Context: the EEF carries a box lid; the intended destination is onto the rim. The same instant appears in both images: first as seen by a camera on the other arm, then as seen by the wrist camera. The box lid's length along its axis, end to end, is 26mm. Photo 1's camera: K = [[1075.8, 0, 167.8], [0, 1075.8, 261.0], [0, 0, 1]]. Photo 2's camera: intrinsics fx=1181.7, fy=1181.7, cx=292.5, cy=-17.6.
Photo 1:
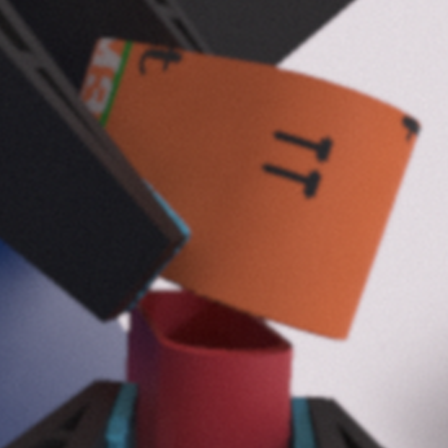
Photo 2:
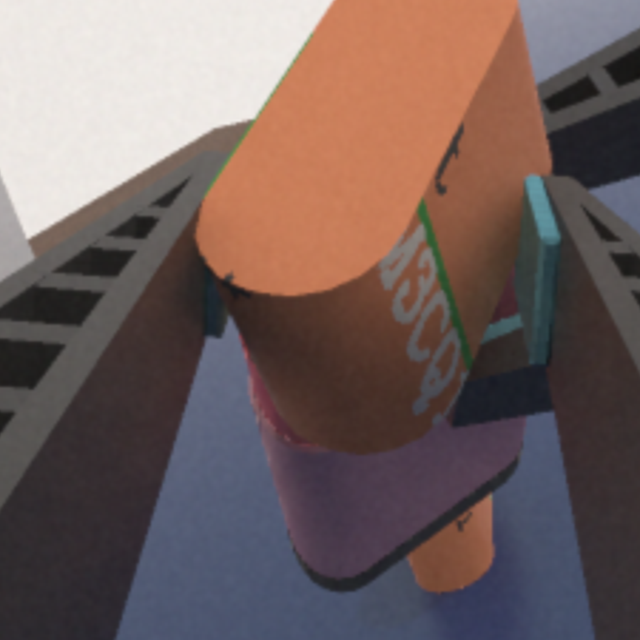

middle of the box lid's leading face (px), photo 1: (179,278)
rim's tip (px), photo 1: (202,316)
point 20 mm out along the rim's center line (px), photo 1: (211,156)
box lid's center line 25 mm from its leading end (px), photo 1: (245,86)
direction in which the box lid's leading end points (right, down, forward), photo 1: [-0.32, 0.95, 0.05]
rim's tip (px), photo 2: (402,260)
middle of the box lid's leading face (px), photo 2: (418,262)
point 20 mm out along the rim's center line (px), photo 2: (400,172)
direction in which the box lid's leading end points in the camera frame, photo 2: [0.27, 0.77, 0.58]
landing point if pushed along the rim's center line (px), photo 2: (418,281)
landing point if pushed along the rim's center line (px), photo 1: (178,316)
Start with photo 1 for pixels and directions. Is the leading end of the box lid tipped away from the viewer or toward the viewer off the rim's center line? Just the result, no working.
toward
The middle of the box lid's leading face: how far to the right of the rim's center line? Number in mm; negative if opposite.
-3.1
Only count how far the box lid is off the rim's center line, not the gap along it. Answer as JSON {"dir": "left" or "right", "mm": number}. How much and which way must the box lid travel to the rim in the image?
{"dir": "right", "mm": 3.1}
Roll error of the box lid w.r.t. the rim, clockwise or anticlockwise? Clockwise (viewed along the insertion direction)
anticlockwise
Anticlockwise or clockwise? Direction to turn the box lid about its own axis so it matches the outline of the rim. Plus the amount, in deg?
clockwise, 32°
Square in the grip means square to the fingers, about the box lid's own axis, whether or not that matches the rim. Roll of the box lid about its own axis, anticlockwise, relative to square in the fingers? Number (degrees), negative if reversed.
-22
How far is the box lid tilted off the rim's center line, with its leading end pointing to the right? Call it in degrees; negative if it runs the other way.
-16
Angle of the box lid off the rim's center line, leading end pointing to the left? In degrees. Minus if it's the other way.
16
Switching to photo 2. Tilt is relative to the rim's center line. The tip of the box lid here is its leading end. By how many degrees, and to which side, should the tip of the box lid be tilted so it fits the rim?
12° to the left
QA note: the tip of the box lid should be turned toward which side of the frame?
Left
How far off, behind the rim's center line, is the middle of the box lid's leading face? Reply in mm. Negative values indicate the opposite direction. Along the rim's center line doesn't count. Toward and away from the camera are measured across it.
-2.6
